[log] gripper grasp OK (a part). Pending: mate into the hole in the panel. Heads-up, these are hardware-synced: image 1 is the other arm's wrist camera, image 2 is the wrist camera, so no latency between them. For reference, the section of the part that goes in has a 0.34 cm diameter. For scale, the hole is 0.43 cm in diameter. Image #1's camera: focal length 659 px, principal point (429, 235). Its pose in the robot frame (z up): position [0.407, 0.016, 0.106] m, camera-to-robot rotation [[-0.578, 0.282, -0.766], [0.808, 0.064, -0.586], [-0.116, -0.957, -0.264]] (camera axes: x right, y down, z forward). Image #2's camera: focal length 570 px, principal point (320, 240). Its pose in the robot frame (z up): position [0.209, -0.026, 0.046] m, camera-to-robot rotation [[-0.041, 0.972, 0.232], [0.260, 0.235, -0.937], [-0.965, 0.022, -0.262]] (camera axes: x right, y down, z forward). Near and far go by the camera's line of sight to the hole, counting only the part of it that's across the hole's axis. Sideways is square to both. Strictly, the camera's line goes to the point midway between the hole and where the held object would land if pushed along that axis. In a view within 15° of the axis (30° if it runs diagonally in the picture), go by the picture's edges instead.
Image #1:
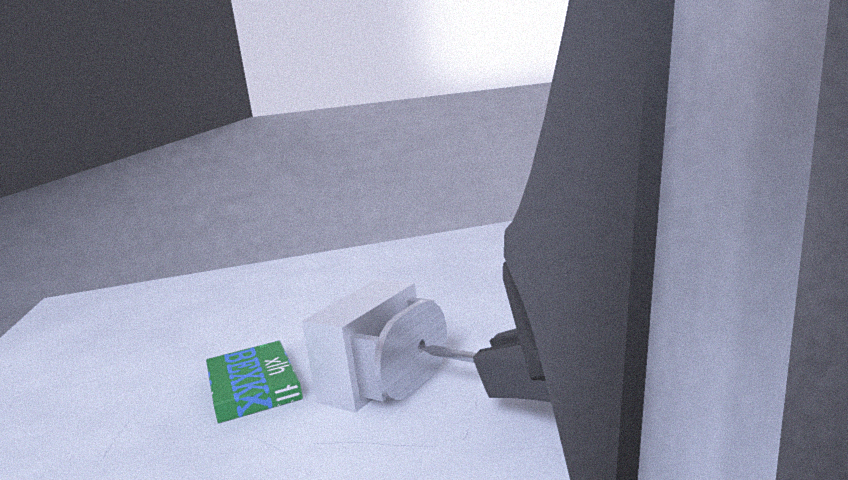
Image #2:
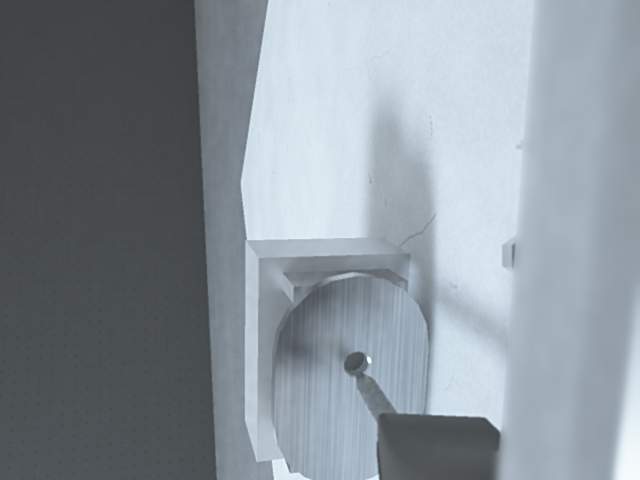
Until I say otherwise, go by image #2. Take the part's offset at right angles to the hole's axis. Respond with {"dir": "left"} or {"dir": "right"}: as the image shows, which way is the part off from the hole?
{"dir": "left"}

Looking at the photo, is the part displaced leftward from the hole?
Yes

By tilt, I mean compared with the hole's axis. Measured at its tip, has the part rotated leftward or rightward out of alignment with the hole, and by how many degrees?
Rightward, 3°

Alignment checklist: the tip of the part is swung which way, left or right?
right

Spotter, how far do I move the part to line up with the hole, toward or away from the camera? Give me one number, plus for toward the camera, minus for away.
+1 mm
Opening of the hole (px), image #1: (422, 346)
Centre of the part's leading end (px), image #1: (420, 347)
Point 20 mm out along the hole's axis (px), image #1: (475, 355)
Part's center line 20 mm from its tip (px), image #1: (471, 357)
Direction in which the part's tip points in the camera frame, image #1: [-0.80, -0.04, 0.59]
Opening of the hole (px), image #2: (357, 364)
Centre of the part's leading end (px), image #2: (357, 371)
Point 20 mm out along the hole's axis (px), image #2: (403, 421)
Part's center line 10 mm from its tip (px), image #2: (376, 401)
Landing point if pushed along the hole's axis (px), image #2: (356, 371)
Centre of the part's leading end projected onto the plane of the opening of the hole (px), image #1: (420, 347)

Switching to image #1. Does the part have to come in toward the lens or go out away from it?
out

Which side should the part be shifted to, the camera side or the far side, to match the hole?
The far side, 1 mm.
